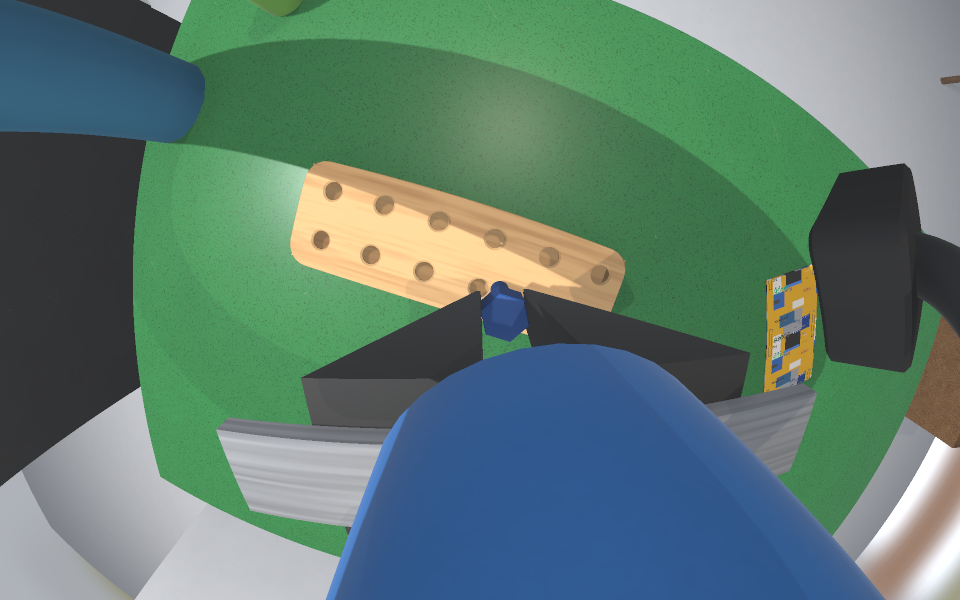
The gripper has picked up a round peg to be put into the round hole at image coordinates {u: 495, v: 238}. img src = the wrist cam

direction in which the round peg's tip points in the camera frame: [0.01, -0.24, 0.97]
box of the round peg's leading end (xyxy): [490, 280, 508, 299]
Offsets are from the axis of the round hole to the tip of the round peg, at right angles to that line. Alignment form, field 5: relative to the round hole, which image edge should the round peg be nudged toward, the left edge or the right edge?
Left edge
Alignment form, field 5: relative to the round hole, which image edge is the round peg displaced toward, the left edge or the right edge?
Right edge
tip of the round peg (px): (499, 290)
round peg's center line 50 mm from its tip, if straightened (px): (505, 313)
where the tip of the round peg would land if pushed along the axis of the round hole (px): (499, 288)
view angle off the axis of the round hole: 4.9°
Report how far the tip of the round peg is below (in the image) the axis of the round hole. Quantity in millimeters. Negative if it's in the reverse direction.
30.0
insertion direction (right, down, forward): [0.00, -0.24, 0.97]
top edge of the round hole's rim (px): (495, 228)
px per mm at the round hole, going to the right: 1.7
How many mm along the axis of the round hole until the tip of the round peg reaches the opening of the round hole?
Hard to tell when looking along the axis: roughly 0 to 10 mm. A side view would help.
